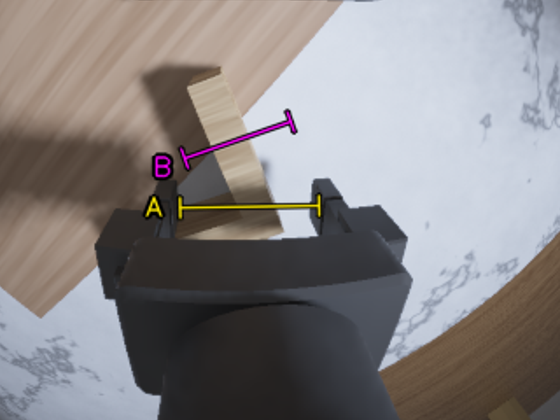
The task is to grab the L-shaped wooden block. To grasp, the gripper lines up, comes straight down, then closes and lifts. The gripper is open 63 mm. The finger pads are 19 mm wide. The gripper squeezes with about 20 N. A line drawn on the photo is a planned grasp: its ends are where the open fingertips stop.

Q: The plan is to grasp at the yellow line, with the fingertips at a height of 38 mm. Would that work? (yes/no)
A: no
